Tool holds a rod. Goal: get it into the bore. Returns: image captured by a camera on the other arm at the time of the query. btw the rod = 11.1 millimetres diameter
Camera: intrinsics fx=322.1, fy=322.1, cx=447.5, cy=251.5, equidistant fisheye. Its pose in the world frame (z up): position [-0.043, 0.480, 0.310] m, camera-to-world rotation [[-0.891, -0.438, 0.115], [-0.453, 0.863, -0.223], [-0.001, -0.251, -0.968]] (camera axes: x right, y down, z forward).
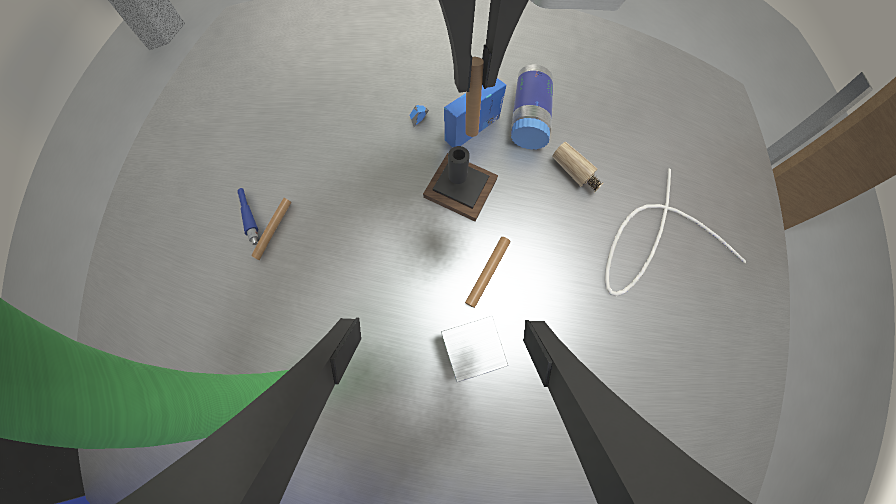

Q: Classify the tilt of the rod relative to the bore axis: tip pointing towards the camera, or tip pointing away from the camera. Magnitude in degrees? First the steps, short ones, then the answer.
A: If it were straight, the rod would be seen about 36° from end-on
It's seen about 41° from end-on
Its top leans 41 - 36 = 5° away from the camera, so its tip points towards the camera
Answer: 5° towards

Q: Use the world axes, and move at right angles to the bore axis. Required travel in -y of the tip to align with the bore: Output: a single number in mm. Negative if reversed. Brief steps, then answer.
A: Move right ≈ -9.7 mm, along [-0.93, -0.37, 0.00]
Move away from the camera ≈ -5.1 mm, along [0.37, -0.93, 0.00]
y: -9.7 × -0.37 + -5.1 × -0.93 = 8.3 mm
Answer: -8.3

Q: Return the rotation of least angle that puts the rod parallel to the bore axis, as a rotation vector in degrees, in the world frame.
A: [-4, -4, 0]

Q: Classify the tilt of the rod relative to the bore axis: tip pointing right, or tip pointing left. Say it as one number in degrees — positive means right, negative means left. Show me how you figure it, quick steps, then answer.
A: Tip at (471, 131)
50 mm back along its center line: (474, 88)
If it were straight, that would be at (476, 92)
The difference has a component of 2.4 px left
At about 1.4 px/mm, that's 2.4 / 1.4 = 1.7 mm
Its top leans asin(1.7 / 50) = 2° that way, so its tip points right
Answer: +2

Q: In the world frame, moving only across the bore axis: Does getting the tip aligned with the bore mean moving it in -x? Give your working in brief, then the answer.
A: Move right ≈ -9.7 mm, along [-0.93, -0.37, 0.00]
Move away from the camera ≈ -5.1 mm, along [0.37, -0.93, 0.00]
x: -9.7 × -0.93 + -5.1 × 0.37 = 7.1 mm
Answer: No

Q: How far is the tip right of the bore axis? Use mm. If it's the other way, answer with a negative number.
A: +9.7

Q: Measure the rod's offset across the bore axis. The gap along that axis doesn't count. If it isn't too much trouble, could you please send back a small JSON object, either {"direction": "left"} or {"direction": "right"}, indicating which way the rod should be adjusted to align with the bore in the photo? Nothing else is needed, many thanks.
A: {"direction": "left"}

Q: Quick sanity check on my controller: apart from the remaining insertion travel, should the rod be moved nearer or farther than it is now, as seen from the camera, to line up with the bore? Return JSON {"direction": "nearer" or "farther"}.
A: {"direction": "nearer"}

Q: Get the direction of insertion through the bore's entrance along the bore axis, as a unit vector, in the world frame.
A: [0.00, 0.00, -1.00]
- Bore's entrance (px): (458, 154)
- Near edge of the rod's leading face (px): (471, 136)
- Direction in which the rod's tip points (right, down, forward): [0.03, 0.34, 0.94]
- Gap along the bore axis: 30.5 mm
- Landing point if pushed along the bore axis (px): (469, 150)
